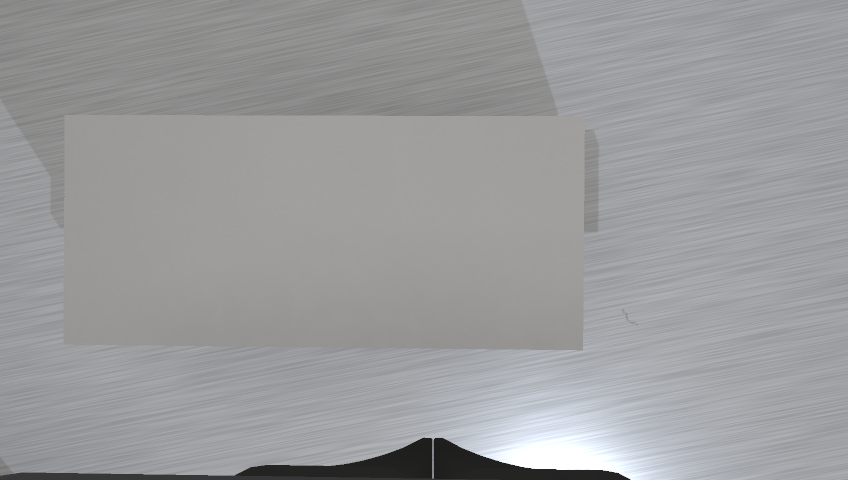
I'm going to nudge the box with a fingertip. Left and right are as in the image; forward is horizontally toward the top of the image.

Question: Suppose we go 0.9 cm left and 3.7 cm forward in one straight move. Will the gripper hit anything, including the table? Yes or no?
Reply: Yes
